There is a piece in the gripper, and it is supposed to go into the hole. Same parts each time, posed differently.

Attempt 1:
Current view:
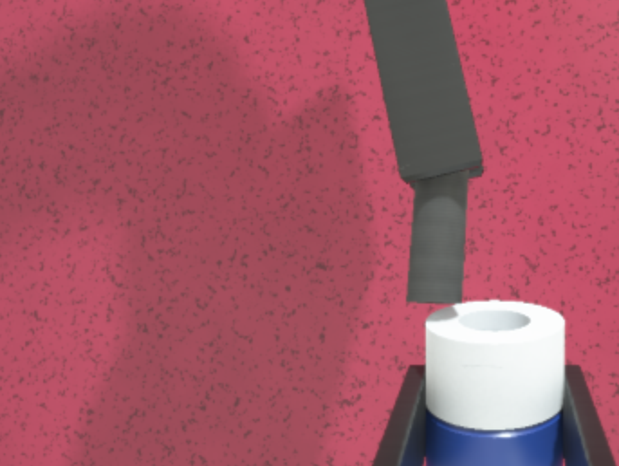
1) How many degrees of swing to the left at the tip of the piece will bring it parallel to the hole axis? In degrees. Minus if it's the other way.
-3

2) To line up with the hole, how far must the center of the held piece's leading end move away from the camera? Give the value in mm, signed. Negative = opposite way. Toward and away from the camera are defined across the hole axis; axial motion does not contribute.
-2.3

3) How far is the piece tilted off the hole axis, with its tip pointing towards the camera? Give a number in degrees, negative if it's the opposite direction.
+18

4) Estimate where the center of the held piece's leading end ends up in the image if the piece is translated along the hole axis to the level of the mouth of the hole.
[434, 317]

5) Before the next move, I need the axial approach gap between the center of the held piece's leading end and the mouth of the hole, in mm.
2.5

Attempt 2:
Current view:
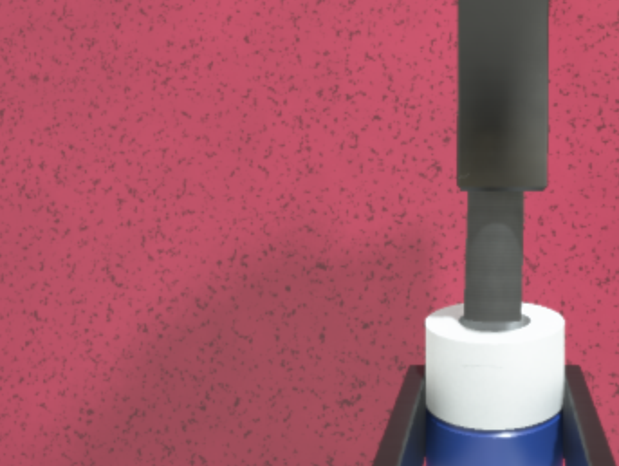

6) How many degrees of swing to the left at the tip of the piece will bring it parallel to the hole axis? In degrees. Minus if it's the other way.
-1

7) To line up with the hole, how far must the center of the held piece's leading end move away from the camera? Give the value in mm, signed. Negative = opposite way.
+3.5

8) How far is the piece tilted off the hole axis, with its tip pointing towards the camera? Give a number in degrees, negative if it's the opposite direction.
+11

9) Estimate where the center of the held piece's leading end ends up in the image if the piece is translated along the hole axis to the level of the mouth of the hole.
[492, 326]

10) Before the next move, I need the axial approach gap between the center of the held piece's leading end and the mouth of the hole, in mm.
1.3

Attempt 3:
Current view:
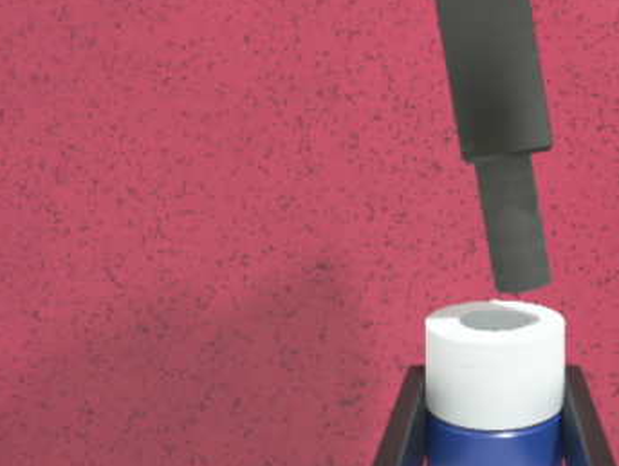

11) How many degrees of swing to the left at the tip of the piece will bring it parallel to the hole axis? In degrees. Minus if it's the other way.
+10

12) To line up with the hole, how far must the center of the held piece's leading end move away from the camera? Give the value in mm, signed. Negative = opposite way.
+1.7

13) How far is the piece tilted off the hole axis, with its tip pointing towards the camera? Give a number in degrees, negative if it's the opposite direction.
0

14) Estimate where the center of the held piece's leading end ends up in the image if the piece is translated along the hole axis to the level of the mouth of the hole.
[523, 323]

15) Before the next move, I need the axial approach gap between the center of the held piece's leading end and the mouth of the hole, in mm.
6.7

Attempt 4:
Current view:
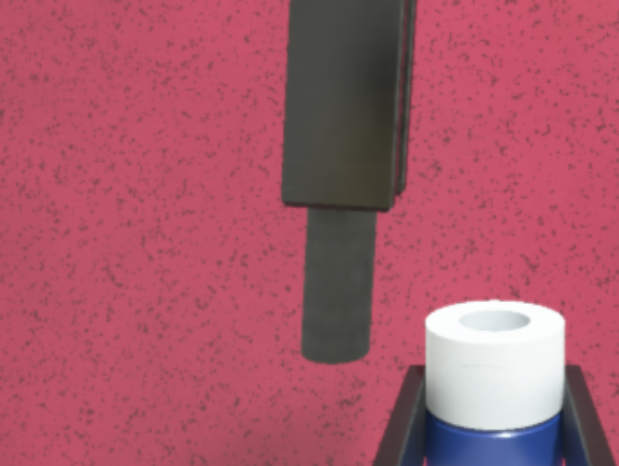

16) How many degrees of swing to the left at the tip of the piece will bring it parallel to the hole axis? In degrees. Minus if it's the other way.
-3

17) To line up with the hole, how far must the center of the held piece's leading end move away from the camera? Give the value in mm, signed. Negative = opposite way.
+15.1

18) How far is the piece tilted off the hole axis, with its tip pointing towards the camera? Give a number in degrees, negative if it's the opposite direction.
-3

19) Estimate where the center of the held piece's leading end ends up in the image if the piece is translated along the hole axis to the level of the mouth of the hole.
[335, 357]

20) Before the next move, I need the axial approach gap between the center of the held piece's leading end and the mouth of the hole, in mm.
1.0

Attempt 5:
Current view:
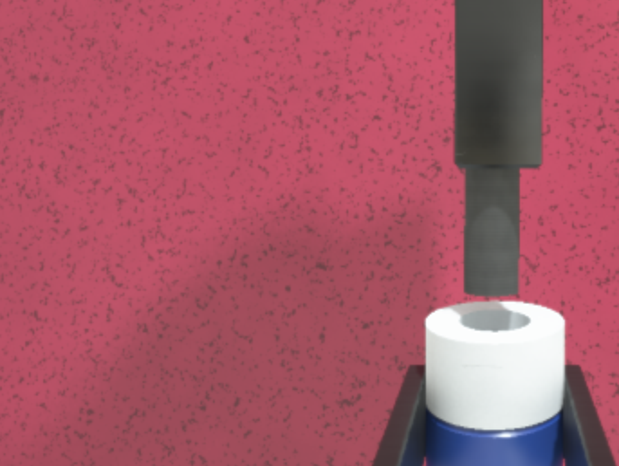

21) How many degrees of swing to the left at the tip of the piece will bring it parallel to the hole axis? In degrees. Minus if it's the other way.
0

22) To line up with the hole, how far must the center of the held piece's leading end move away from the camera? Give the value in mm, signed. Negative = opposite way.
-2.5

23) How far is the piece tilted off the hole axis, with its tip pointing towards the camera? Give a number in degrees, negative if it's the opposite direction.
+5

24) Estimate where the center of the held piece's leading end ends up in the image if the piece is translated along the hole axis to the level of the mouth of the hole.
[491, 315]

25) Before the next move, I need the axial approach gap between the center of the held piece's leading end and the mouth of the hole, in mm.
4.4

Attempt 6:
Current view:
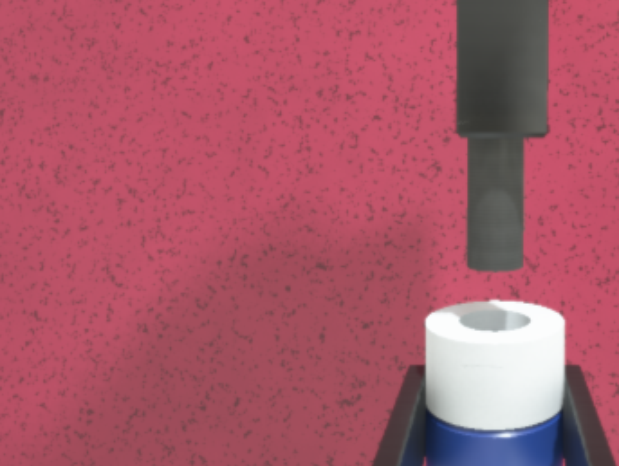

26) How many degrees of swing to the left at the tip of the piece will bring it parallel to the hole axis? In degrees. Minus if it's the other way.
0

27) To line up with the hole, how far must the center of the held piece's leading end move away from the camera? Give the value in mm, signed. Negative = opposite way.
0.0

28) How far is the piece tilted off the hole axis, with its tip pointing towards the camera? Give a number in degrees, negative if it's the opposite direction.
0

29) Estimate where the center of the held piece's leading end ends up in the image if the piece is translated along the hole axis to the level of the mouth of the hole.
[494, 320]

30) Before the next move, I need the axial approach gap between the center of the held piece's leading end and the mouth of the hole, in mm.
9.5

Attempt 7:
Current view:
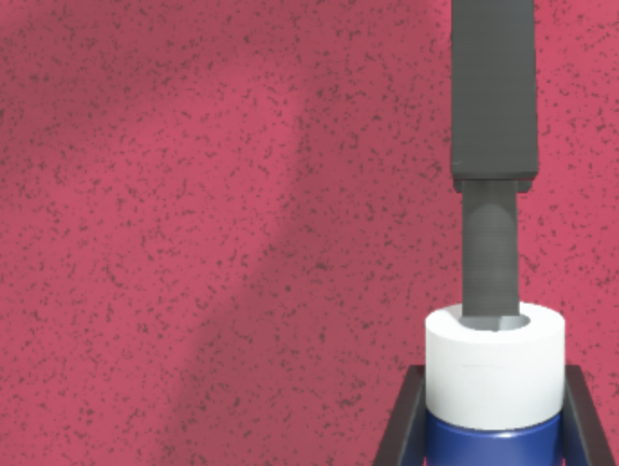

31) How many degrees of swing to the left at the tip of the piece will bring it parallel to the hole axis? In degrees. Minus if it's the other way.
+1

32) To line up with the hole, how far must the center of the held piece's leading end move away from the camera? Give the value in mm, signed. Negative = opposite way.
+2.5

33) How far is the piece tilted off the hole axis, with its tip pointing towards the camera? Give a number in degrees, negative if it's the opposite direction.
+16

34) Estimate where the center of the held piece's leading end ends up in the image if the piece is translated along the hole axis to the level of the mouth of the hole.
[490, 324]

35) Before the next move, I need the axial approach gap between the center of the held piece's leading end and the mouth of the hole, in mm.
1.5

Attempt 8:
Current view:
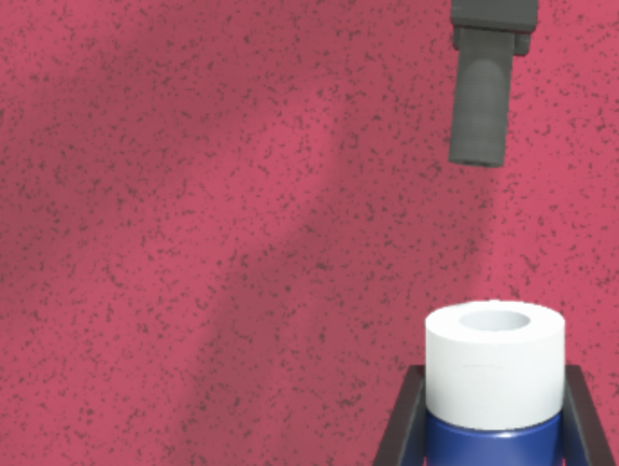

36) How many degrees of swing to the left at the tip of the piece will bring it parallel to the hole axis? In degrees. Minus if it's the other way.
-5

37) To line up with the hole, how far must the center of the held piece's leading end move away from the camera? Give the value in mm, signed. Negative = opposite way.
-1.4

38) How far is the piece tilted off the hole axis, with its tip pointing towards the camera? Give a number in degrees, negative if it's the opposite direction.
+11

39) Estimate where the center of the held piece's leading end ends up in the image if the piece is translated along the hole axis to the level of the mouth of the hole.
[475, 317]

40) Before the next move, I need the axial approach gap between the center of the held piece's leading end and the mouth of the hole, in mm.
27.2
